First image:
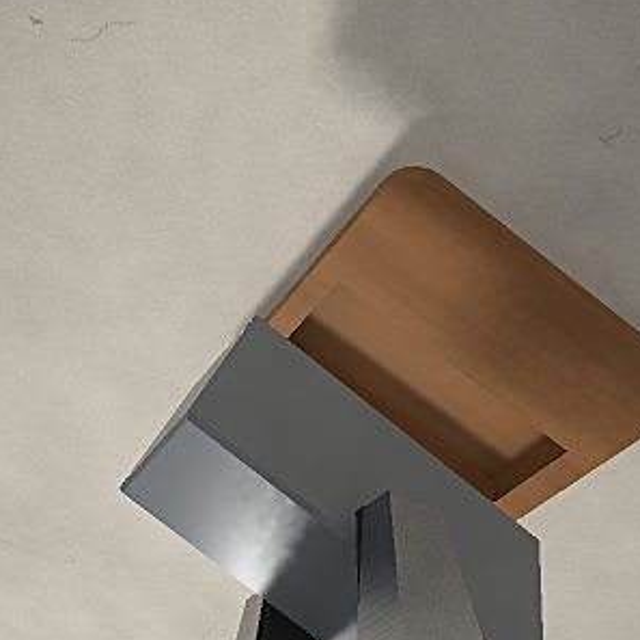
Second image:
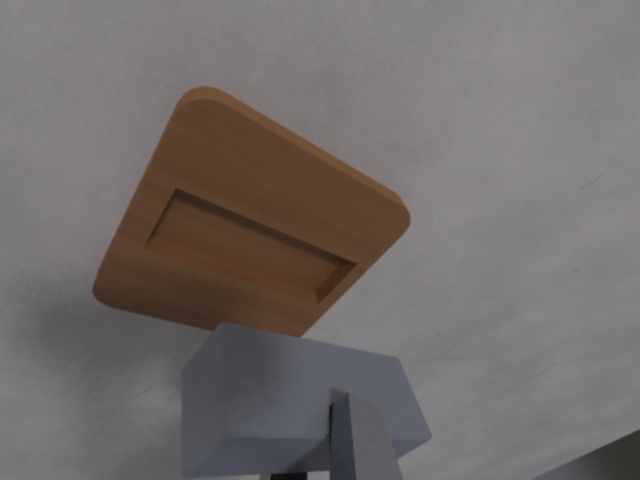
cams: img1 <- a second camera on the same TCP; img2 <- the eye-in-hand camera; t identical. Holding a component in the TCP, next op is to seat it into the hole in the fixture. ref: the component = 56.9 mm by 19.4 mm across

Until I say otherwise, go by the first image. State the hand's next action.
Swing the component's tail end 3° right, pivoting on its leading end. Shift the component 9 mm right and 11 mm farther from the camera. Then slide it straight in.
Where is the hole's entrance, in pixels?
(421, 399)
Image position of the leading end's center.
(363, 458)
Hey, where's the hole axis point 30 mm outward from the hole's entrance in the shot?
(407, 518)
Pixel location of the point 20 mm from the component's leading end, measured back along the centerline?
(332, 563)
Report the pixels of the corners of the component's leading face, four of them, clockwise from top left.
(258, 317), (532, 536), (456, 583), (200, 384)
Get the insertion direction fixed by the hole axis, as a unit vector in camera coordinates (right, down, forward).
[0.19, -0.45, 0.87]
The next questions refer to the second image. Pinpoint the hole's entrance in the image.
(260, 256)
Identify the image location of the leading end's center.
(302, 360)
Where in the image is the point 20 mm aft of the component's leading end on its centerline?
(320, 438)
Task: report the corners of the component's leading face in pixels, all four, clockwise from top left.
(221, 322), (394, 356), (355, 386), (185, 366)
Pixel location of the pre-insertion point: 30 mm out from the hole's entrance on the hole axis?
(269, 341)
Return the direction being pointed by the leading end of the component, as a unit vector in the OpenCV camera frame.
[-0.24, -0.69, 0.68]
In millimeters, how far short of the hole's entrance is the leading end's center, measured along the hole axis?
30 mm
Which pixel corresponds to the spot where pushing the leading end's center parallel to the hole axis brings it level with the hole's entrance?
(287, 279)
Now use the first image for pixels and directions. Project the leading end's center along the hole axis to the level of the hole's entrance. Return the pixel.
(386, 349)
